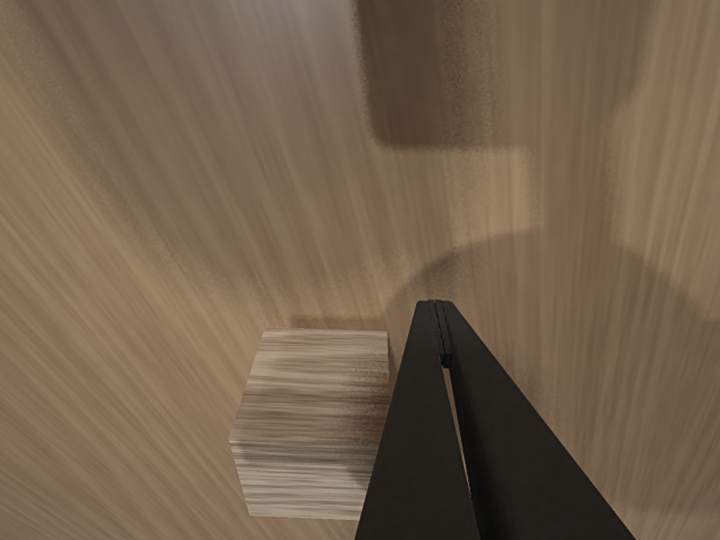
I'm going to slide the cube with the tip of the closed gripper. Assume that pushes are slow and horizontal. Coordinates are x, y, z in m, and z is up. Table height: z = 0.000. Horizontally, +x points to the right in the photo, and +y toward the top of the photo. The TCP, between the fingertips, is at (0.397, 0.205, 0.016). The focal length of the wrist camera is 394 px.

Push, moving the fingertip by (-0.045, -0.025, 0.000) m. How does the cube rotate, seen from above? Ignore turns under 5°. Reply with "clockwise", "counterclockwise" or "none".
counterclockwise

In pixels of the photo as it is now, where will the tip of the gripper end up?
(272, 370)
